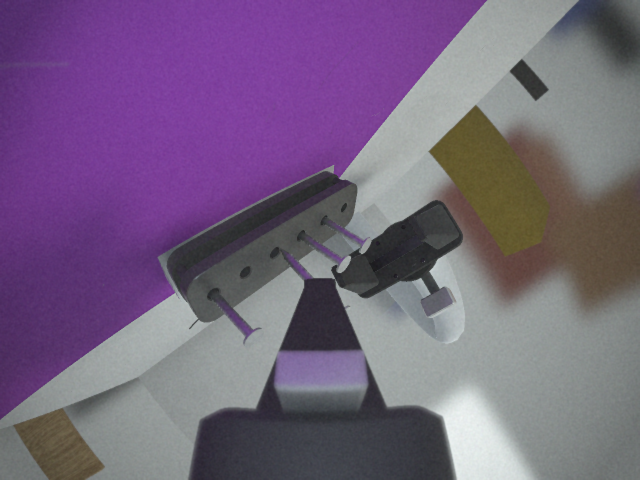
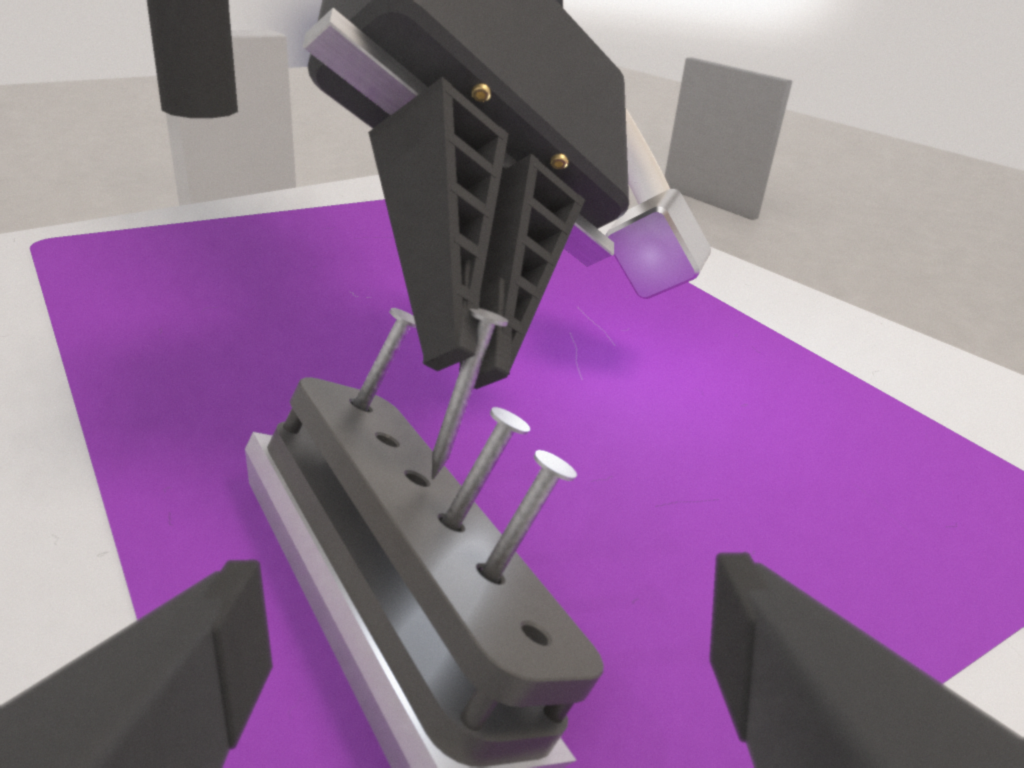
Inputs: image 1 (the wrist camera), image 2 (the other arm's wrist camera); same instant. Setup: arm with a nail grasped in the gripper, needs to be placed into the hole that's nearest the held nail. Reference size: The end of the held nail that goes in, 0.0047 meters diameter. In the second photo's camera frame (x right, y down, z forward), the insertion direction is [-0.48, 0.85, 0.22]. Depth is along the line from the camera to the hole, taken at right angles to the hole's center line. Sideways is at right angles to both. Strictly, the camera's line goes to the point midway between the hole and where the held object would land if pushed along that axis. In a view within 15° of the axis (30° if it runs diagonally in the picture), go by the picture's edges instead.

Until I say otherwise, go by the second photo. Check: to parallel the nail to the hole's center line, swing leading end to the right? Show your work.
Leading end at (432, 478)
30 mm back along its center line: (468, 375)
If it were straight, that would be at (486, 383)
The difference has a component of 19.6 px to the left
At about 3.89 px/mm, that's 19.6 / 3.89 = 5.0 mm
Its back end leans asin(5.0 / 30) = 10° that way, so its leading end points to the right
=> no
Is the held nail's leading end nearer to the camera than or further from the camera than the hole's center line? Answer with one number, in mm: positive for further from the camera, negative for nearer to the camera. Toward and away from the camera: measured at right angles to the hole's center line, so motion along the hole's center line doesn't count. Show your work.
The second photo: leading end at (432, 478), hole at (417, 478)
The first photo: leading end at (280, 248), hole at (275, 253)
Let g be the gap along the axis, d the offset away from the second photo's camera, and s the offset to the right in the second photo
s ≈ 3.6 mm
In the second photo it looks 1.8 mm out along the axis: 0.93 g + 0.38 d = 1.8
In the first photo it looks 0.7 mm out along the axis: 0.83 g - 0.53 d - 0.17 s = 0.7
Solving: g = 1.8 mm, d = 0.3 mm
=> +0.3
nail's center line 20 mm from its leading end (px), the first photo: (304, 275)
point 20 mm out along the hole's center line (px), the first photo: (302, 274)
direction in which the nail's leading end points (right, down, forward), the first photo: [-0.65, -0.62, 0.43]
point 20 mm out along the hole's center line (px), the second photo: (452, 415)
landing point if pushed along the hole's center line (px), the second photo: (429, 484)
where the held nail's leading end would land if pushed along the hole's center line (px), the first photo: (278, 247)
